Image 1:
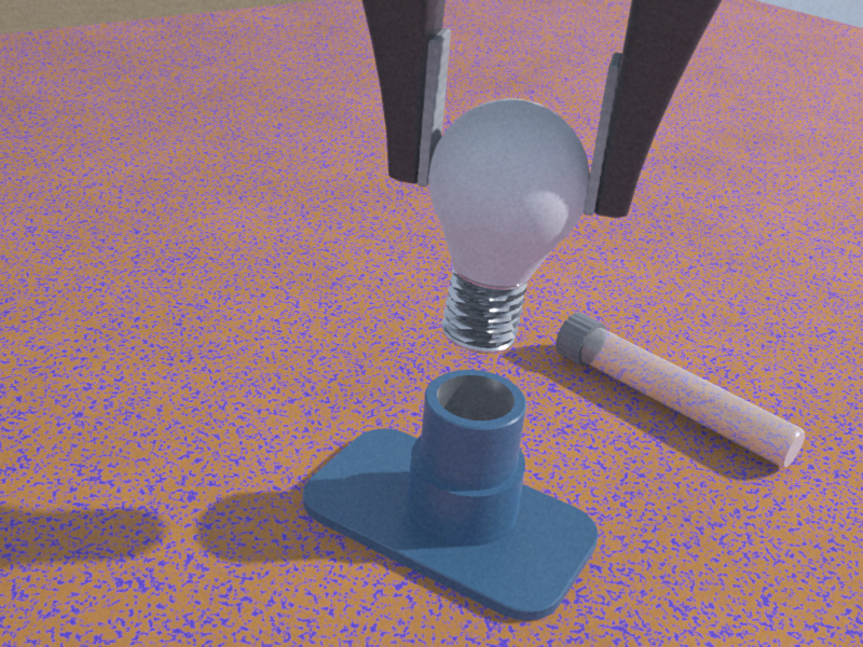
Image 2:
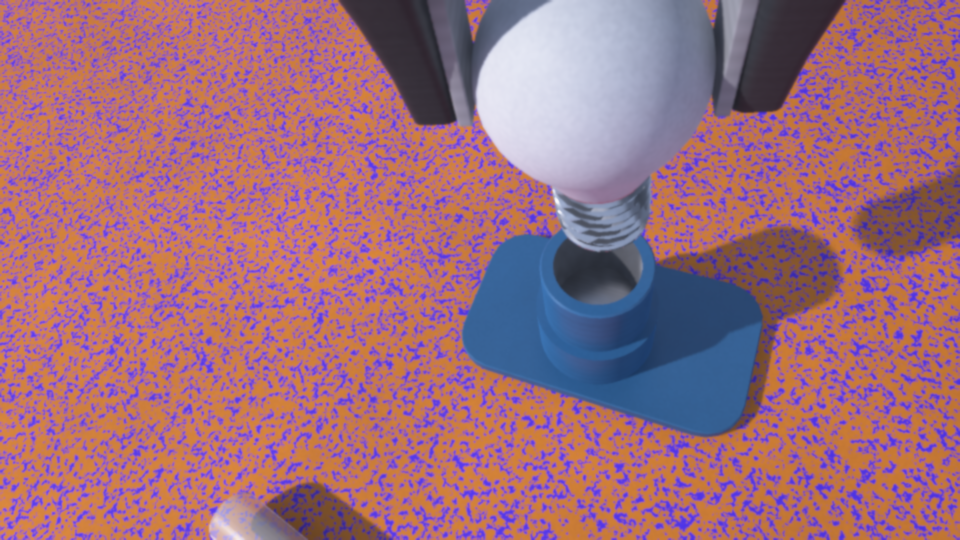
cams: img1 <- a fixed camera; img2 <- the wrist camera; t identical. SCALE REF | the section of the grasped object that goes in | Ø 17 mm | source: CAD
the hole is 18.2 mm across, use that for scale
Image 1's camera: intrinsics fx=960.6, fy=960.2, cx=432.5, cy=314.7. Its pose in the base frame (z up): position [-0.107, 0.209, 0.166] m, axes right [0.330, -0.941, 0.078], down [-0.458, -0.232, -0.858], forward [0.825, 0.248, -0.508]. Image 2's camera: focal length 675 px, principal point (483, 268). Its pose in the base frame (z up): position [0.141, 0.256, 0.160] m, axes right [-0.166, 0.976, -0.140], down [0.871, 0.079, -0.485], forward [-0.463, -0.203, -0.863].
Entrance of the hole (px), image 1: (475, 397)
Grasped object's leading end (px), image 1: (478, 334)
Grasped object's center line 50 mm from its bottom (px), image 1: (521, 119)
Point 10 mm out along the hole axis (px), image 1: (480, 361)
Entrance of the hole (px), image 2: (597, 264)
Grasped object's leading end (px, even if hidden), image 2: (603, 213)
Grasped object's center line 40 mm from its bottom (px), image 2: (588, 54)
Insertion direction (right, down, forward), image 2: [0.14, 0.49, 0.86]
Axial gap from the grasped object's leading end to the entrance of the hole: 17 mm
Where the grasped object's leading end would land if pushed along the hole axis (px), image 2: (602, 260)
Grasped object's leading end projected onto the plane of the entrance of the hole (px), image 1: (470, 398)
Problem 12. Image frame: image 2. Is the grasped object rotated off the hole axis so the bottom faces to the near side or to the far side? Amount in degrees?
Far side, 2°
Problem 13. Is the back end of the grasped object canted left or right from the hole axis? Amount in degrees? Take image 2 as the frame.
Left, 4°
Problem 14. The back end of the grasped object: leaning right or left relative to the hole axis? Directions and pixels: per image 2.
Left
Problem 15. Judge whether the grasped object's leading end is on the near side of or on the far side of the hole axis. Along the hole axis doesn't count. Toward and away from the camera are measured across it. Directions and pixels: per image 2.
Far side
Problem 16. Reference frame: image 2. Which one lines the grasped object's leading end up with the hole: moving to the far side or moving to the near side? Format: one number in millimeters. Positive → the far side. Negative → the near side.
-1
